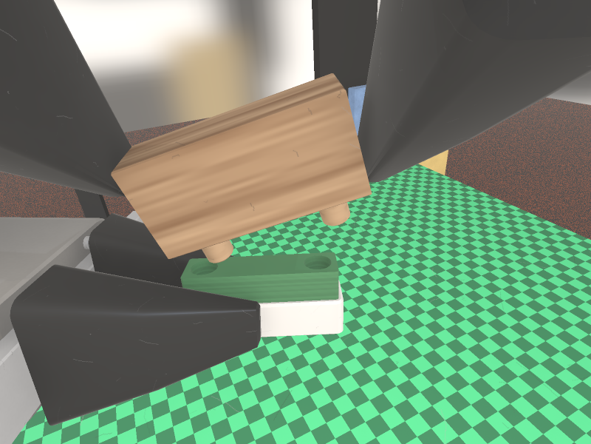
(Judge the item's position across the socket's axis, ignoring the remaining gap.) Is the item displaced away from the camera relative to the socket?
No

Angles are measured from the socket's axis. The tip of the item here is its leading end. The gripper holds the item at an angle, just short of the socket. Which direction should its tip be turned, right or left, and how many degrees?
Left, 17 degrees

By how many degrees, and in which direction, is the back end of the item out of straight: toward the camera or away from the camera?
9°, toward the camera

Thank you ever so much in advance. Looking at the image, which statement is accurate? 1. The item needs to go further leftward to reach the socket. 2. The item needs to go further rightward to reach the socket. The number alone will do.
1

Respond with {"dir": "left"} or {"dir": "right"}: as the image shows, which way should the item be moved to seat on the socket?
{"dir": "left"}

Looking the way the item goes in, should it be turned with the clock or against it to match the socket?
With it

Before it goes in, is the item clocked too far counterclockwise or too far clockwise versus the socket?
counterclockwise
